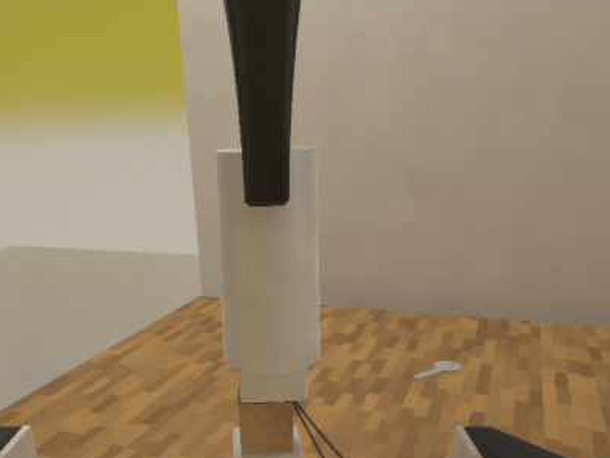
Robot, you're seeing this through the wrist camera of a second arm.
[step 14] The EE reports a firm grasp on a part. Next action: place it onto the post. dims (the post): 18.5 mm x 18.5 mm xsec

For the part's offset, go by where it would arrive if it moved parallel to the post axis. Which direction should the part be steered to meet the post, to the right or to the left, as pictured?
It should be steered to the left.
